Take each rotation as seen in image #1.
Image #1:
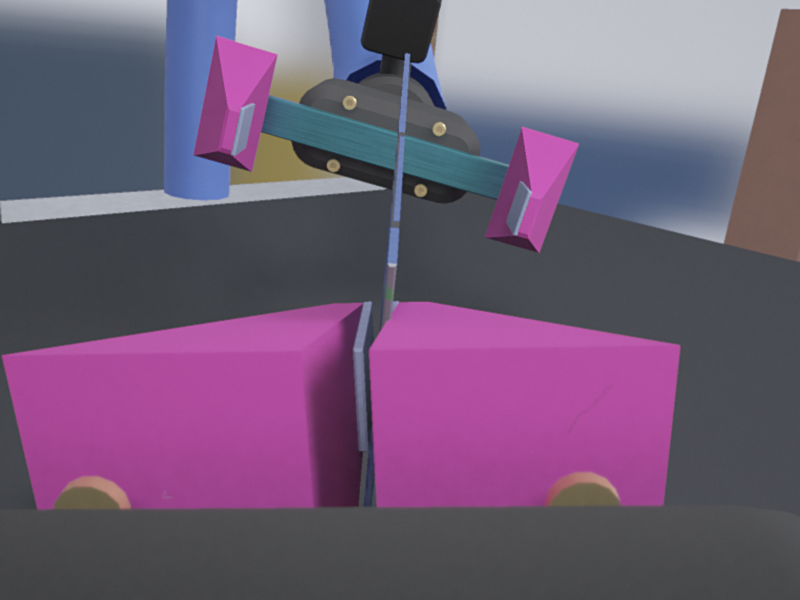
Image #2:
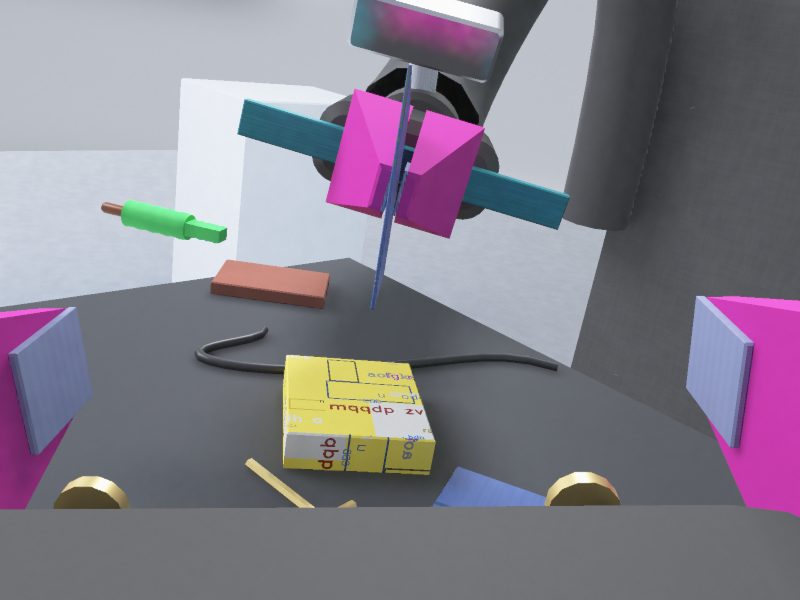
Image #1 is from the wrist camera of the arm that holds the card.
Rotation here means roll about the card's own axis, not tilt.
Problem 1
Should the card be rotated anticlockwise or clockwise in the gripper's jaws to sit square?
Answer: anticlockwise
